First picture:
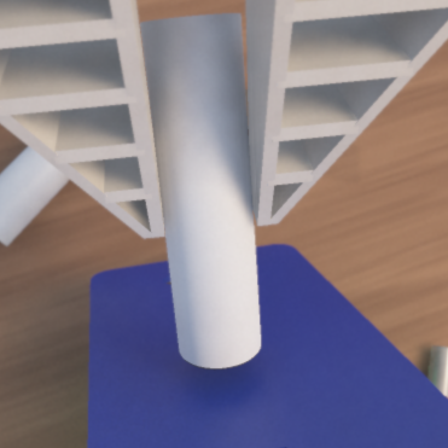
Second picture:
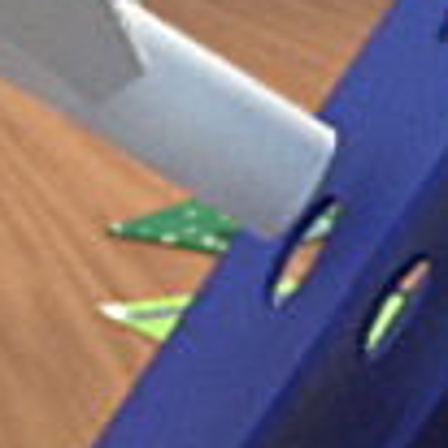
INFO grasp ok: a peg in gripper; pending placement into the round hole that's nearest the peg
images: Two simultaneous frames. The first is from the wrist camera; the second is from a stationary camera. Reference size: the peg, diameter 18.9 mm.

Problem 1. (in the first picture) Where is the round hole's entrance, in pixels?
x=219, y=346

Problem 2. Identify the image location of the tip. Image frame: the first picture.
x=219, y=344

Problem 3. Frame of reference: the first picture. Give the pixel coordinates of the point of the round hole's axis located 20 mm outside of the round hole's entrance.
x=213, y=273

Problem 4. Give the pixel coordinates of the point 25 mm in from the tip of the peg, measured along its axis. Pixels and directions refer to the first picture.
x=210, y=243

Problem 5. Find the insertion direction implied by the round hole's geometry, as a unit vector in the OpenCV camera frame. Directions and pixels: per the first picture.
[0.09, 0.94, 0.33]

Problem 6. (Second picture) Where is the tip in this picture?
x=297, y=185

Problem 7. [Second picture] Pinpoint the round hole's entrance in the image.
x=298, y=250

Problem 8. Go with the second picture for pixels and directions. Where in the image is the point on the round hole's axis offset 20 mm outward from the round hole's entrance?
x=185, y=180

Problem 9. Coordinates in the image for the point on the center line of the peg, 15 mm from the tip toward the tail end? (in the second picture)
x=212, y=132

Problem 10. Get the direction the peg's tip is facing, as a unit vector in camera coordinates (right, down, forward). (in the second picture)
[0.83, 0.52, 0.21]

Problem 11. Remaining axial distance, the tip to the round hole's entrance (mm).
5.9 mm

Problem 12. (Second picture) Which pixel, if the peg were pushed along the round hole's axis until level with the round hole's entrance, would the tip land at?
x=331, y=206

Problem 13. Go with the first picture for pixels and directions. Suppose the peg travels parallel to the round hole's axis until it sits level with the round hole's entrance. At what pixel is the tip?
x=221, y=366

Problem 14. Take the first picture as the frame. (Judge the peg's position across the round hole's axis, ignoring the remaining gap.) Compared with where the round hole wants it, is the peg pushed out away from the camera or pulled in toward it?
Pulled in

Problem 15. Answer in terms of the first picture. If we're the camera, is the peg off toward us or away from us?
toward us
